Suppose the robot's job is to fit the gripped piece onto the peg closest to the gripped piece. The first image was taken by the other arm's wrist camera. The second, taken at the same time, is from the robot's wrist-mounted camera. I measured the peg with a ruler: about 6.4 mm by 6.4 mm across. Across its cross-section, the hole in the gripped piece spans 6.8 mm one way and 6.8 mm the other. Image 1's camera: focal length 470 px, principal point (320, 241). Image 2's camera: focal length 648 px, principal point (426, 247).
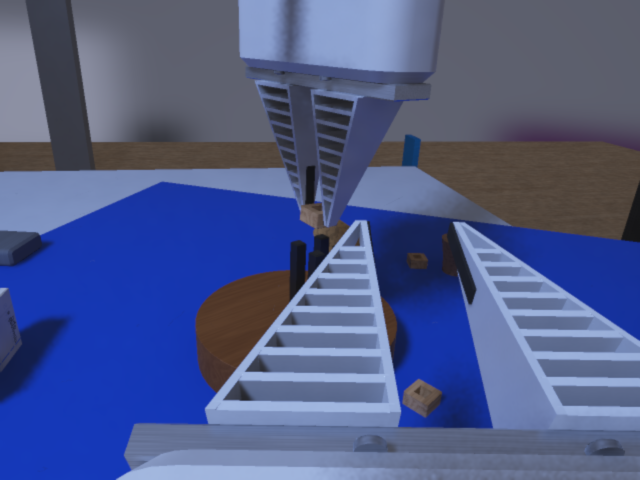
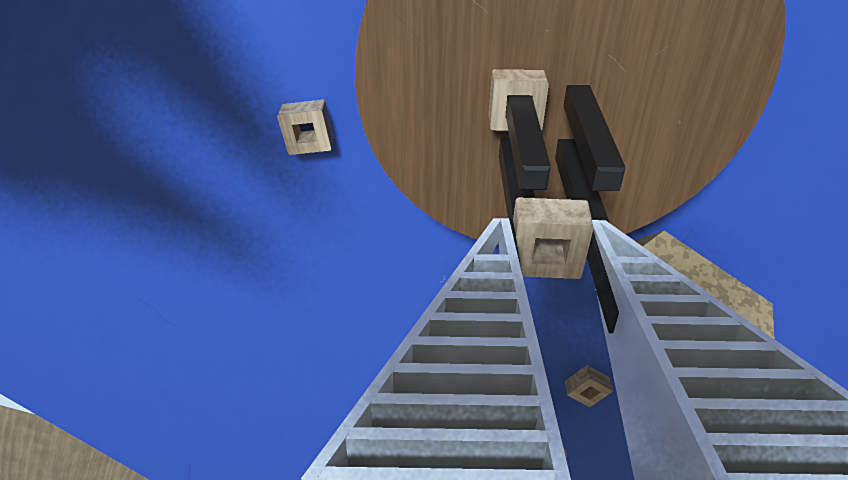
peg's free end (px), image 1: (317, 252)
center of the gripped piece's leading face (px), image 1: (318, 222)
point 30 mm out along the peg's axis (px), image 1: (319, 198)
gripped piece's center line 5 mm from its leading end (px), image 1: (319, 213)
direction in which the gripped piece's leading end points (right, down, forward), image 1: [-0.12, 0.92, 0.38]
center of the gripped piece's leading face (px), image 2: (547, 225)
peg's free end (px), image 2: (535, 179)
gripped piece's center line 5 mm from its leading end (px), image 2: (549, 241)
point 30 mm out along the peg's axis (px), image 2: (554, 266)
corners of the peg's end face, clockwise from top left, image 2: (525, 170), (547, 170), (544, 189), (523, 188)
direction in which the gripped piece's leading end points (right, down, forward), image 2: [0.05, -0.67, 0.74]
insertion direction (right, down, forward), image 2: [0.01, -0.63, 0.78]
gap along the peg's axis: 16.6 mm
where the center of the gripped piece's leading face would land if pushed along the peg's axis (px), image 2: (537, 181)
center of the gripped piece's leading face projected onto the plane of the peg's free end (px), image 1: (317, 252)
